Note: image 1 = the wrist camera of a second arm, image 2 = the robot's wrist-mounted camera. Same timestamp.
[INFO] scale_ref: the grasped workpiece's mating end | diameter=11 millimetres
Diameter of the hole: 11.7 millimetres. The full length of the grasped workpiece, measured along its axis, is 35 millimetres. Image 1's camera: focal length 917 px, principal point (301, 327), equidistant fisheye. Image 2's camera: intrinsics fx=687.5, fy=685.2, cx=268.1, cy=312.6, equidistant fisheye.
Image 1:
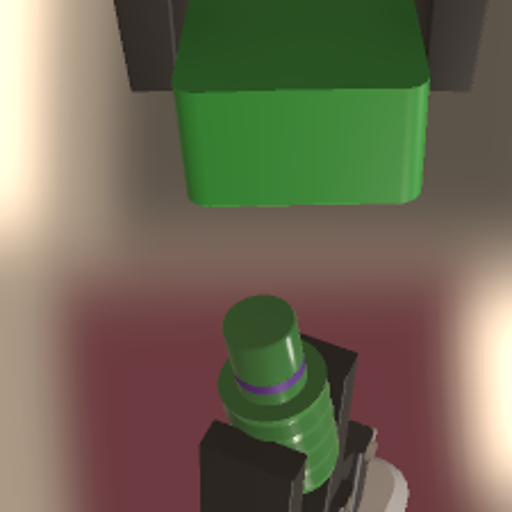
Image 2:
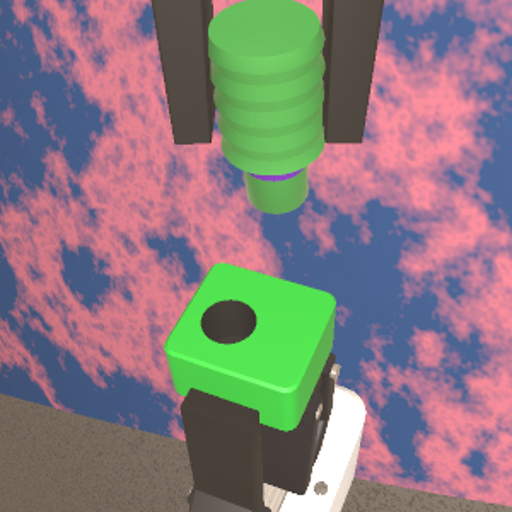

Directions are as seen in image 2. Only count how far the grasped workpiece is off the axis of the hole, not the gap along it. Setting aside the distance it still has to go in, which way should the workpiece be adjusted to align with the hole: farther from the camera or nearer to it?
Nearer
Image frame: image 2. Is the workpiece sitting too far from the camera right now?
Yes
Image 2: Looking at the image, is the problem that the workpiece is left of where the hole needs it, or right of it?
It's right of it.
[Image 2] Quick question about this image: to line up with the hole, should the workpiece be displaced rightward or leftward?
It should be displaced leftward.
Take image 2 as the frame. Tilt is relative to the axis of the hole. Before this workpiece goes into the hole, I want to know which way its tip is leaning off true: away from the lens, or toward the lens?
Away from the lens
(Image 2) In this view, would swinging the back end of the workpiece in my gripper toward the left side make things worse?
Yes
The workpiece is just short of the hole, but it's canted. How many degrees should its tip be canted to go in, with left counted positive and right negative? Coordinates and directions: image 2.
+2°
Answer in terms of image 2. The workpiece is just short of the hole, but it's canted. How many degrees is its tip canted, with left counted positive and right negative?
-2°
